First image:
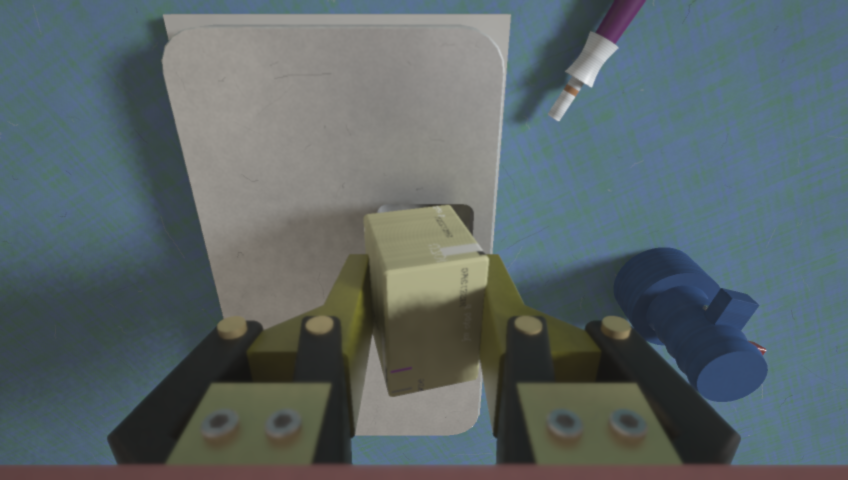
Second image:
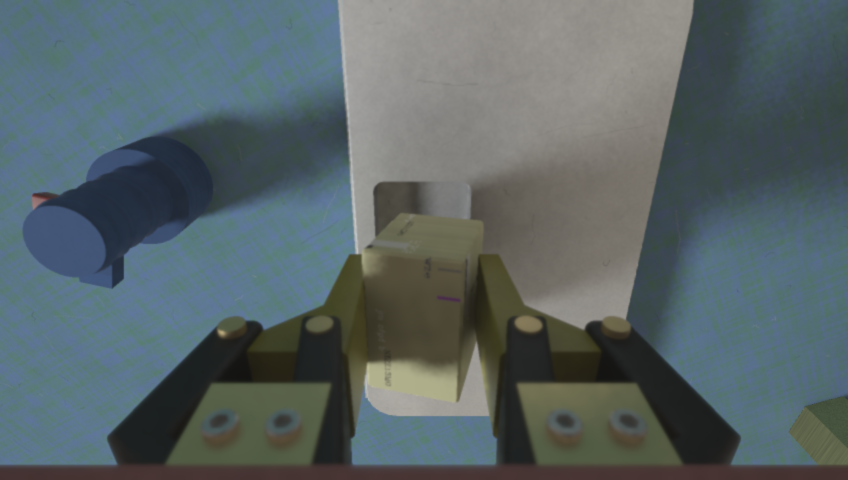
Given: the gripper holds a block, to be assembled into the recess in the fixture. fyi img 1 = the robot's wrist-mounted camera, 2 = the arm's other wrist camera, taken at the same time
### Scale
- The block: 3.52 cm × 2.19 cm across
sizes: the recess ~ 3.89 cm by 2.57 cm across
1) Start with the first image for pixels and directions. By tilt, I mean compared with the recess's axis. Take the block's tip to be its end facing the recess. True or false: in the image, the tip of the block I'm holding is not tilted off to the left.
False

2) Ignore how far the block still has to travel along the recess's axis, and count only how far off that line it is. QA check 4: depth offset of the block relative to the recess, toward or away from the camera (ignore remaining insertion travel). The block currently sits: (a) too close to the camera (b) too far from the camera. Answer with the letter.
a

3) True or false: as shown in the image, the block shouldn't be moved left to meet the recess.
True

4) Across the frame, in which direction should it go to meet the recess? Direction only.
right

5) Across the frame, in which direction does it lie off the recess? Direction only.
left

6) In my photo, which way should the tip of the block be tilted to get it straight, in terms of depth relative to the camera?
Away from the camera
